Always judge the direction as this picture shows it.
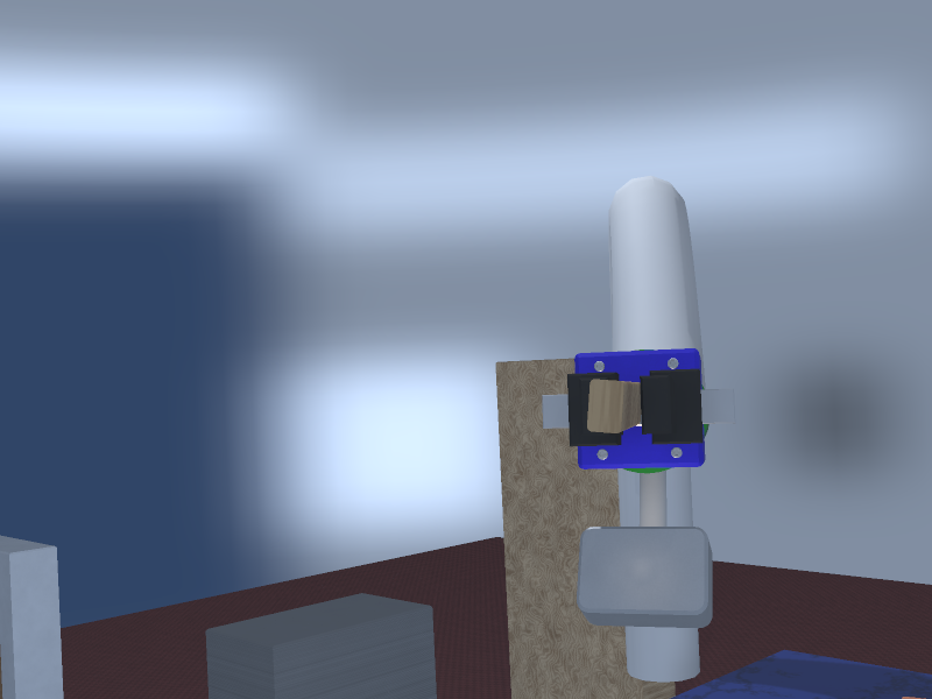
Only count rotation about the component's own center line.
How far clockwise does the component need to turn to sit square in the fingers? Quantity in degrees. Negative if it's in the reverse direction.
-6
